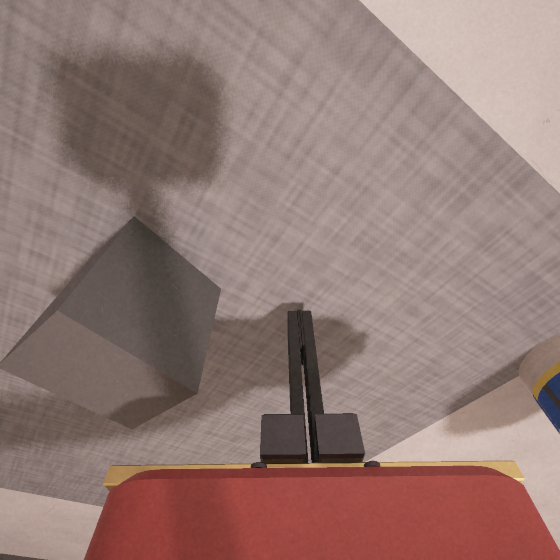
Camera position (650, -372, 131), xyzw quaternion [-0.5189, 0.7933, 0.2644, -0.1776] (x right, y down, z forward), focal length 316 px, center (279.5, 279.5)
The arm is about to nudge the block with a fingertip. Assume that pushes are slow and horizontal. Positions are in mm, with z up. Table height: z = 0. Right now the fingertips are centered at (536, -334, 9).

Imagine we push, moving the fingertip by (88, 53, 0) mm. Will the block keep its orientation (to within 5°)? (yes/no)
no
